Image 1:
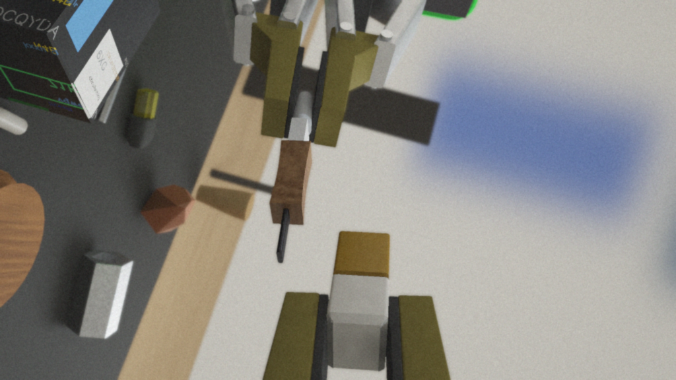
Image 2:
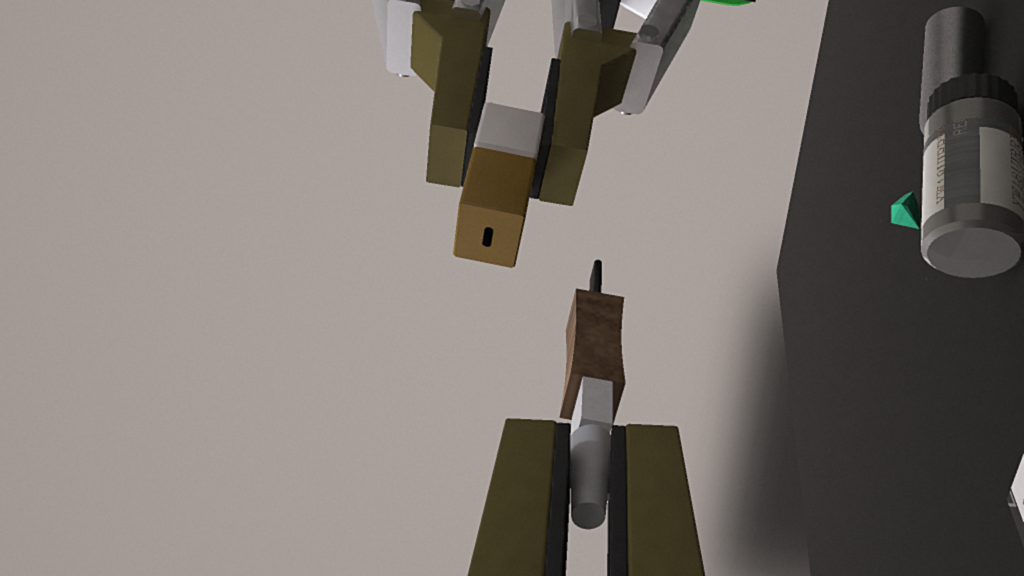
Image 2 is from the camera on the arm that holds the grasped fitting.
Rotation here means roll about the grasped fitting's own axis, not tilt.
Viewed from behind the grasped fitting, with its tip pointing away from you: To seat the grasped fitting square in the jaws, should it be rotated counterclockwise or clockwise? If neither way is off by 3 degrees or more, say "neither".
counterclockwise

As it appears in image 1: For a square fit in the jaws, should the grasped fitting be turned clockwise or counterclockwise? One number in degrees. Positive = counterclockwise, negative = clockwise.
-10

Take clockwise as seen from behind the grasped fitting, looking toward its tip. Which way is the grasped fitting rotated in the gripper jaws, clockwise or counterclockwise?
clockwise

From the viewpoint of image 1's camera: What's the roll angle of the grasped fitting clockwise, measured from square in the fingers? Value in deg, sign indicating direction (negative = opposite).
-10
